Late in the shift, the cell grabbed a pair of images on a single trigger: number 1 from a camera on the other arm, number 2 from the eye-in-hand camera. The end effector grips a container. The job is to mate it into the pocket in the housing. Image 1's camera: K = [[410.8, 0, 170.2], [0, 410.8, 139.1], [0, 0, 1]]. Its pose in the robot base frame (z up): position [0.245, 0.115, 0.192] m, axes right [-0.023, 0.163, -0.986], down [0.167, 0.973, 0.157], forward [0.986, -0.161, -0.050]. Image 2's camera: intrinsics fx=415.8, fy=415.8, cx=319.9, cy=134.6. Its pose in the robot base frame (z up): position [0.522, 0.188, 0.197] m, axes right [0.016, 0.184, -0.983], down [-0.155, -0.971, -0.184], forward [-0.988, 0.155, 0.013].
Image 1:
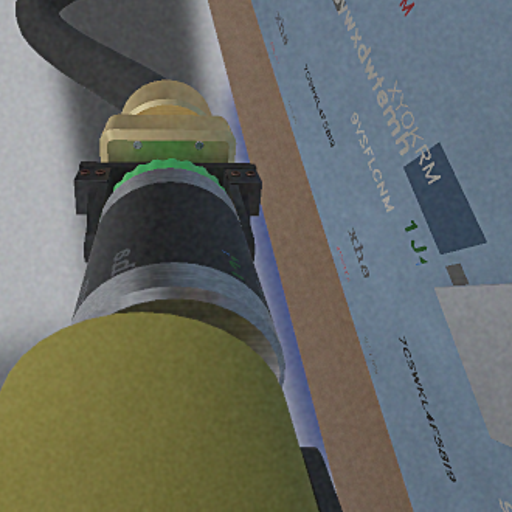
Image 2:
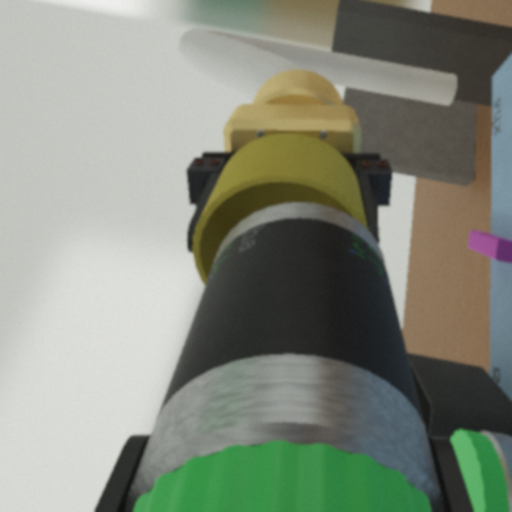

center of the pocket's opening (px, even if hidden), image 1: (143, 426)
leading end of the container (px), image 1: (173, 385)
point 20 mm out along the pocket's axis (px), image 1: (146, 357)
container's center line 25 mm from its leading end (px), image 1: (171, 316)
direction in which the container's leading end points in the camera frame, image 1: [0.02, 0.34, -0.94]
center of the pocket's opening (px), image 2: (282, 255)
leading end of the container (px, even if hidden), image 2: (300, 274)
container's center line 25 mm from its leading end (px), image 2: (297, 328)
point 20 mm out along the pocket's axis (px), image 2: (278, 291)
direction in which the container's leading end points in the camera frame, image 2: [-0.01, -0.35, 0.94]
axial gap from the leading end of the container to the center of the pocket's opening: 11.6 mm
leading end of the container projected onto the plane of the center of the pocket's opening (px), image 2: (301, 254)
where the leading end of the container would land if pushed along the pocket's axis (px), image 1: (173, 428)

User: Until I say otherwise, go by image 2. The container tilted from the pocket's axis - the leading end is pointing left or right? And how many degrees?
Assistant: 0°

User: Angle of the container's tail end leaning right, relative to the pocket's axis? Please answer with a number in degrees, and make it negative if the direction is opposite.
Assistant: 0

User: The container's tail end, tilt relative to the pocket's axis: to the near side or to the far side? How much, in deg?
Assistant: 0°

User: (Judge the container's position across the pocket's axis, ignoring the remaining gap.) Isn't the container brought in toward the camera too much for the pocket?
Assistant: Yes

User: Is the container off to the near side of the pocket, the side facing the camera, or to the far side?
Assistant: near

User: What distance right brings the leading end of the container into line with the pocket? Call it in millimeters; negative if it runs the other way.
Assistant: -7.4
